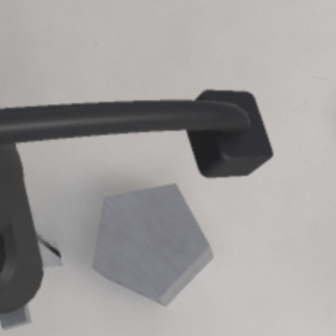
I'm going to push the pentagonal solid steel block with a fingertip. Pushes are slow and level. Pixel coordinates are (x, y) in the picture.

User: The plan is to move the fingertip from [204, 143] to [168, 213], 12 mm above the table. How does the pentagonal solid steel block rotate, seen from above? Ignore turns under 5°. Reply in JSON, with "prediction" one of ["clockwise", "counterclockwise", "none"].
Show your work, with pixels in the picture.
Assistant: In the picture, it goes mostly down.
The center of mass is at [152, 244].
The push's line passes through the center of mass.
Pushing down, through the center of mass, slides it with almost no turn.
Answer: {"prediction": "none"}
